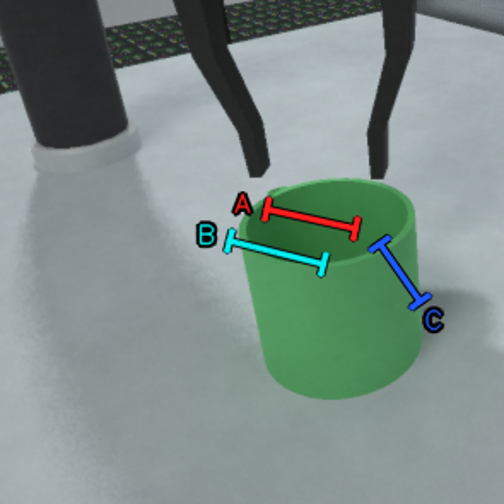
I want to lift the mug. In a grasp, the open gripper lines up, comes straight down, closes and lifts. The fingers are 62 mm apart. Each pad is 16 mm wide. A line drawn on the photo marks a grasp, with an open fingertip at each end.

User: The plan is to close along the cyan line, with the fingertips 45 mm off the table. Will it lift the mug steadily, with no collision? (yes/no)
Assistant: yes
